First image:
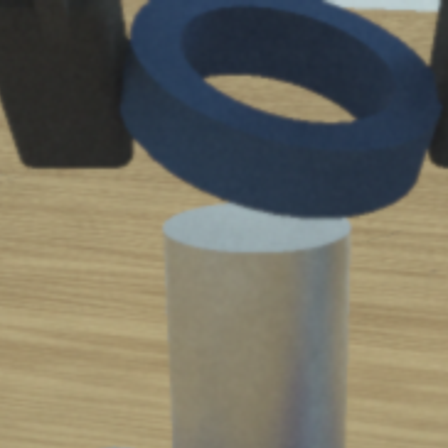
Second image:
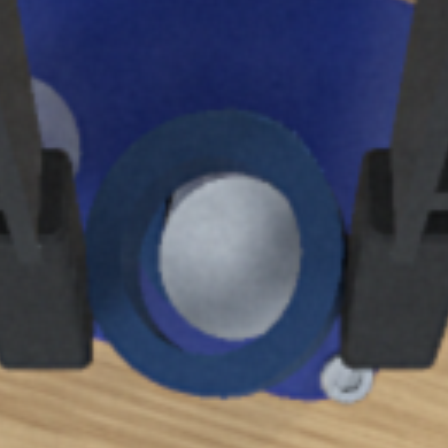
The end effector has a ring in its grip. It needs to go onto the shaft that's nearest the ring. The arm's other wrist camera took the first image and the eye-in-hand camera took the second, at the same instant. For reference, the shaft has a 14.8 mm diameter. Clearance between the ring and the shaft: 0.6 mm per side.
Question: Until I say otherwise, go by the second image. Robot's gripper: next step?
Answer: Swing the ring's back end 13° right and 17° down in the image, pivoting on its leading end. Move the ring 1.3 mm right and 0.6 mm down in the image. Then push it straight on.
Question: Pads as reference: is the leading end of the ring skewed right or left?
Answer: right
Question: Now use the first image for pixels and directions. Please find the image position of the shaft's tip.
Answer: (257, 225)
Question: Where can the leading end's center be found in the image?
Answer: (272, 131)
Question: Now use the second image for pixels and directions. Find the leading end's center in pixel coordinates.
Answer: (223, 267)
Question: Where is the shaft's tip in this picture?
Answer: (235, 261)
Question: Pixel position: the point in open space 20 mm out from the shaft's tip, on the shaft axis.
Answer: (239, 302)
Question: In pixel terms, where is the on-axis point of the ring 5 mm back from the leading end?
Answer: (211, 258)
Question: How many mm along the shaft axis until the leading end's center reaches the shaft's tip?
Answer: 7.3 mm
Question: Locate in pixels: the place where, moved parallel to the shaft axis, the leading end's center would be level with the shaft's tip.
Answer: (222, 254)
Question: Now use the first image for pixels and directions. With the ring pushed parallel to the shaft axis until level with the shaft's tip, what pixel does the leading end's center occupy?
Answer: (273, 227)
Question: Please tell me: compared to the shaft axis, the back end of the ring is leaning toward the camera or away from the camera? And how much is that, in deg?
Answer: 18° toward
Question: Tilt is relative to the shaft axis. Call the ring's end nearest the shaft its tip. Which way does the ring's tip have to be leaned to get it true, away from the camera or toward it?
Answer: Toward
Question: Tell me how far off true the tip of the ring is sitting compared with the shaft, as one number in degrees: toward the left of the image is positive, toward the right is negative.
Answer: 12°
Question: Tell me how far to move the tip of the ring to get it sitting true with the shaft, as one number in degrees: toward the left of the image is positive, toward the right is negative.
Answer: -12°
